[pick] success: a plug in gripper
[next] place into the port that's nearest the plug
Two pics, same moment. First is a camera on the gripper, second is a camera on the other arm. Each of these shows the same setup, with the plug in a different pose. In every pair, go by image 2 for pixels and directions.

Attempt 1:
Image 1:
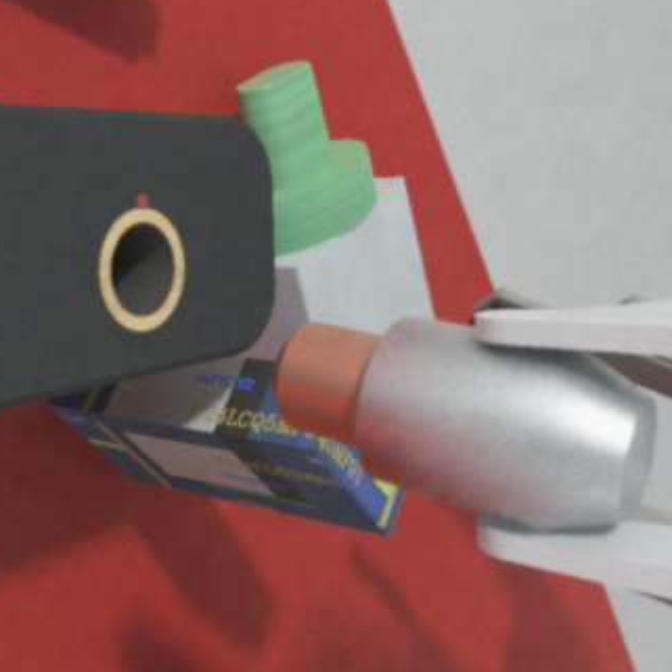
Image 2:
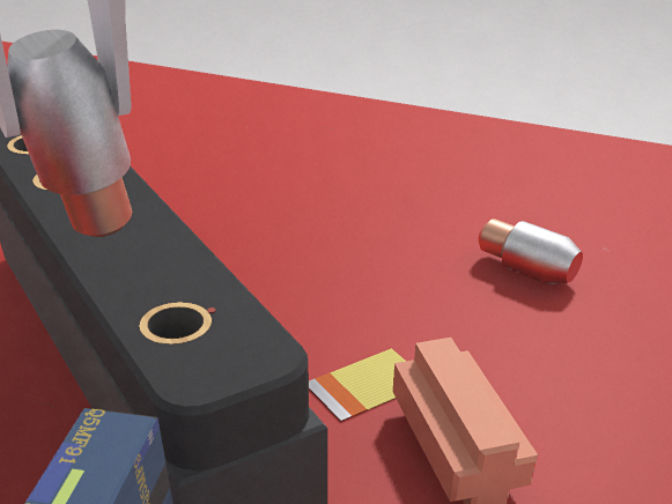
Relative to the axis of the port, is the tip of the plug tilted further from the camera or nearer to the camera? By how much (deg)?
5.2° further

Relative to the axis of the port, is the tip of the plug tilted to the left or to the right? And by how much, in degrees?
6.6° right

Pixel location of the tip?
(104, 224)

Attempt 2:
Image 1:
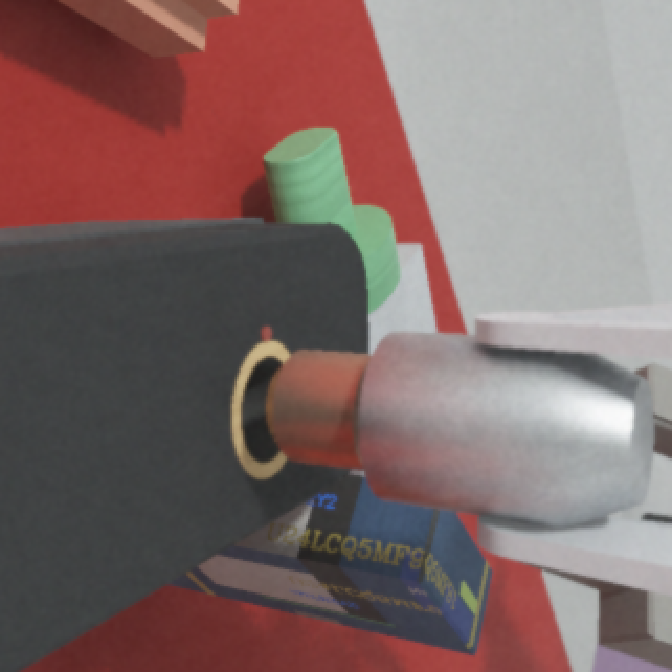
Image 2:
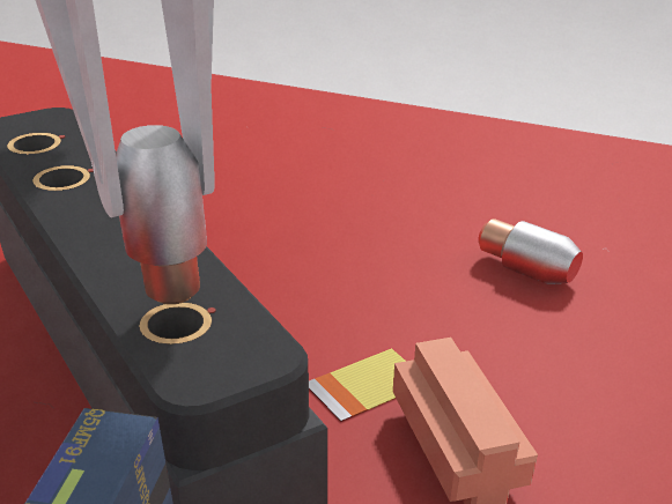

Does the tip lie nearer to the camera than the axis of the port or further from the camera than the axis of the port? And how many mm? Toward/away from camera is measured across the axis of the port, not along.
5 mm further

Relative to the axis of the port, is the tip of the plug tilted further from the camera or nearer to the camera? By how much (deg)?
0.1° further

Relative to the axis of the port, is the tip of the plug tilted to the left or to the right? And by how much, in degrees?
0.2° right

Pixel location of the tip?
(173, 294)

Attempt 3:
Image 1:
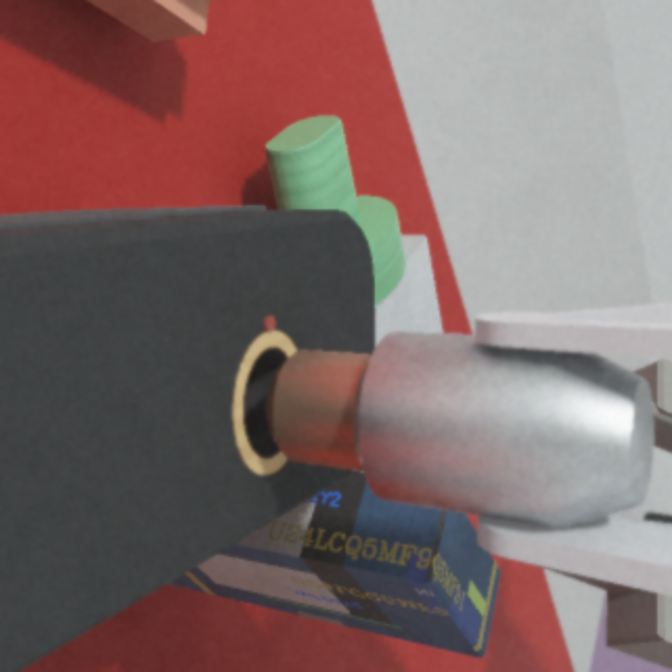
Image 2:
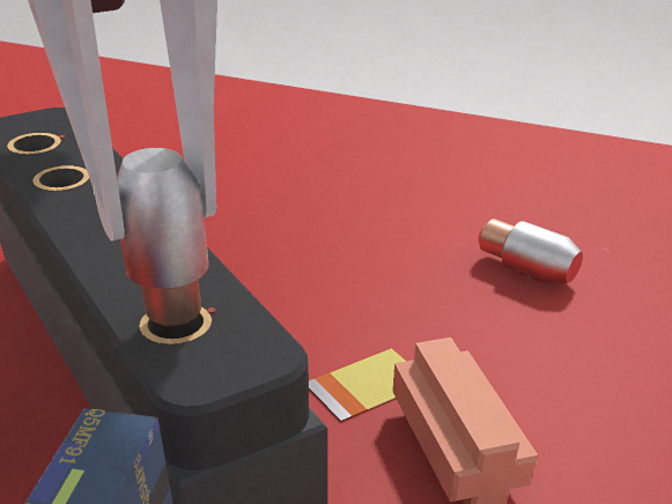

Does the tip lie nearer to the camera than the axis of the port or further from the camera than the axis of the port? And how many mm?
0 mm

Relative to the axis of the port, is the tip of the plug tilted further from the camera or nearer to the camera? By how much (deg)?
0.0°

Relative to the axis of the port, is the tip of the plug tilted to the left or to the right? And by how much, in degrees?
0.0°

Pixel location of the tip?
(174, 315)
